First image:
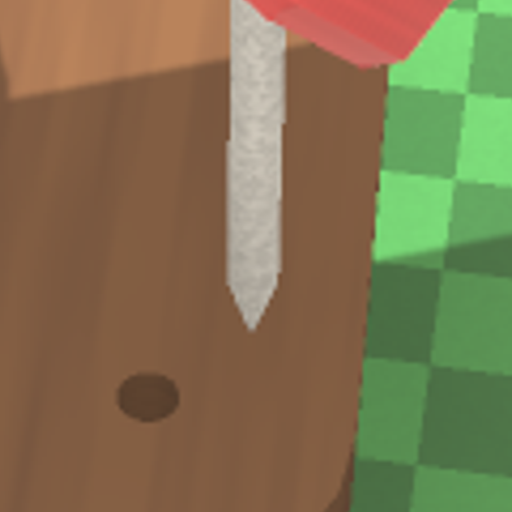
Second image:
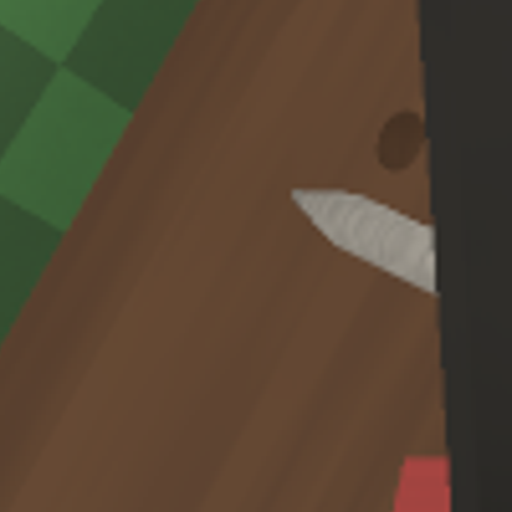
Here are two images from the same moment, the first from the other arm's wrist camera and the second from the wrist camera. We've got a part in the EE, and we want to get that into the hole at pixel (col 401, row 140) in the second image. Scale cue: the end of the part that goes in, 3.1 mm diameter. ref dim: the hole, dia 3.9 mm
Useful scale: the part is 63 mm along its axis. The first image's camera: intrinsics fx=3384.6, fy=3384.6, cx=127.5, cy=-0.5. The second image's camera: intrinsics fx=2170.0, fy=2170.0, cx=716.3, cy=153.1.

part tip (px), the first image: (251, 327)
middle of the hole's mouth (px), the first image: (148, 397)
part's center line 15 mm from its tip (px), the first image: (255, 163)
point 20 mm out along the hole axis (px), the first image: (148, 178)
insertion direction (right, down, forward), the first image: [0.00, 0.71, 0.70]
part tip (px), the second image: (294, 194)
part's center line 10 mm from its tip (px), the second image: (411, 250)
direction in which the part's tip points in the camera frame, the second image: [-0.76, -0.30, 0.58]
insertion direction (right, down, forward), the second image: [-0.76, -0.29, 0.58]
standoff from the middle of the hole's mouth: 0.2 mm
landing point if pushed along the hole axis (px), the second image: (292, 193)
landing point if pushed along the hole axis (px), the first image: (251, 329)
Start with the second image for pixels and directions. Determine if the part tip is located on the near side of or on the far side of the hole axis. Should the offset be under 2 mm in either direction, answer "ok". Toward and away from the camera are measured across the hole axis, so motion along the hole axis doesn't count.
near side
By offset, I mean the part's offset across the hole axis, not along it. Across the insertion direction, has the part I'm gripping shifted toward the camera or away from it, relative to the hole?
It has shifted toward the camera.
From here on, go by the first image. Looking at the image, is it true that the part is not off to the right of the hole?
No
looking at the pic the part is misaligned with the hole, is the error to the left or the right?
to the right
